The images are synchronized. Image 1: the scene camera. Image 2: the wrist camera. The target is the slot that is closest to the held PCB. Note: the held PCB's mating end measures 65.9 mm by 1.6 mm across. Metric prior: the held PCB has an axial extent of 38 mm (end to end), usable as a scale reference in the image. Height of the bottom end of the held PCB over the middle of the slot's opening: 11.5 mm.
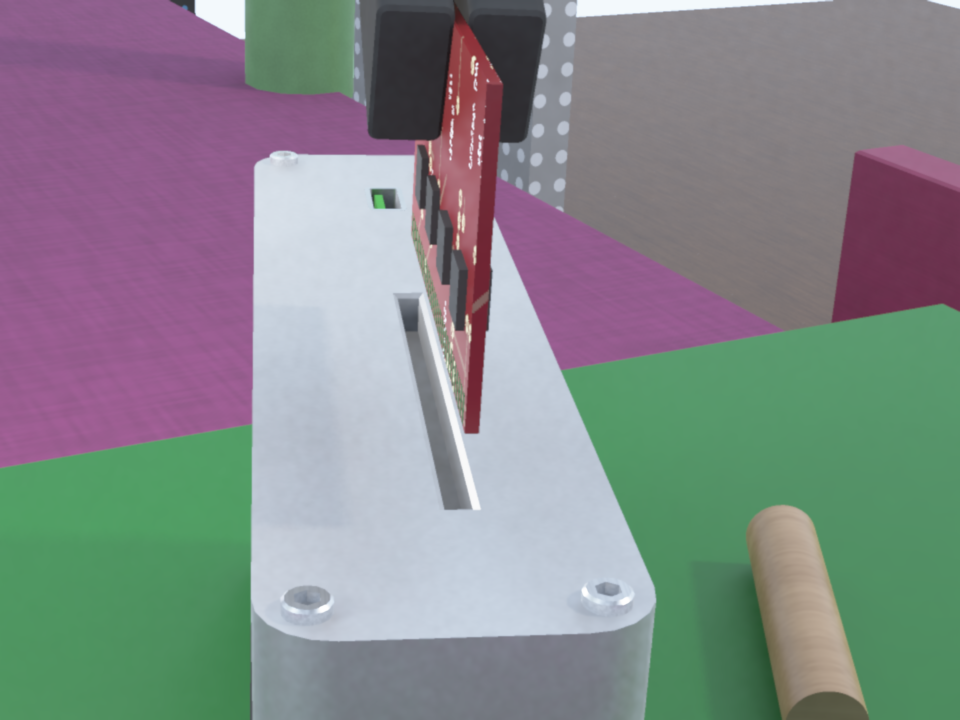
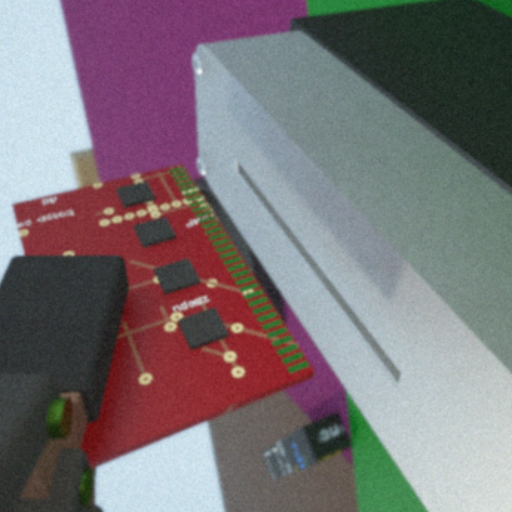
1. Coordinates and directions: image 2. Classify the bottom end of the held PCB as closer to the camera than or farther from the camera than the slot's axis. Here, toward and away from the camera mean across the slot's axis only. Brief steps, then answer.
Image 2: leading end at (236, 251), slot at (301, 252)
Image 1: leading end at (439, 320), slot at (430, 385)
Let g be the gap along the axis, d the offset away from image 2's camera, and s the offset downward in image 2
s ≈ -4.0 mm
In image 2 it looks 12.3 mm out along the axis: 0.92 g + 0.38 d + 0.01 s = 12.3
In image 1 it looks 0.9 mm across the axis (right is positive): 0.78 d + 0.62 s = 0.9
Solving: g = 11.6 mm, d = 4.3 mm
So: farther
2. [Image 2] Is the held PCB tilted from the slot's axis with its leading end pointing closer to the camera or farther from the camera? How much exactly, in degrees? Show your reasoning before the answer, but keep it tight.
Leading end at (236, 251)
20 mm back along its center line: (138, 280)
If it were straight, that would be at (138, 279)
The difference has a component of 0.2 px farther from the camera
At about 0.77 px/mm, that's 0.2 / 0.77 = 0.3 mm
Its tail end leans asin(0.3 / 20) = 1° that way, so its leading end points closer to the camera
So: closer, 1°
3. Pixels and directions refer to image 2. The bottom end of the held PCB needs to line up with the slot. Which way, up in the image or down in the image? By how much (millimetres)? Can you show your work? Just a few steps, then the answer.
Leading end at (236, 251), slot at (301, 252)
Gap along the axis ≈ 11.5 mm
Pushed straight in, it lands at (287, 236)
Its miss has a component of 19.7 px up in the image
Scale that way ≈ 4.88 px/mm
Offset = 19.7 / 4.88 = 4.0 mm
So: down, 4.0 mm
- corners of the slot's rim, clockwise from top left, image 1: (397, 294), (419, 294), (473, 506), (445, 507)
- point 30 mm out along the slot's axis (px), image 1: (438, 163)
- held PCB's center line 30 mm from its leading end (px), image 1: (453, 83)
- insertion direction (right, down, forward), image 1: [-0.04, 0.92, 0.39]
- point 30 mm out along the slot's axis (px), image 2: (155, 297)
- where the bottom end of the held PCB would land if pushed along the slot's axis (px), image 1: (436, 403)
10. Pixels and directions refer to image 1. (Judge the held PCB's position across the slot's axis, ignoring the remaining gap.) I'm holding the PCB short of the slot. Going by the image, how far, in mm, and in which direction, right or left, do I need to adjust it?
0.9 mm, left
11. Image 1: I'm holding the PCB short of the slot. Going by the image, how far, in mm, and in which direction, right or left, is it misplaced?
0.9 mm, right
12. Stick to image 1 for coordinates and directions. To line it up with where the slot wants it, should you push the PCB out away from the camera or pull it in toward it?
Push out
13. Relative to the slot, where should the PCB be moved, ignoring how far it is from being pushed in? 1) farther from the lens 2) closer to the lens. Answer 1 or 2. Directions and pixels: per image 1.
1
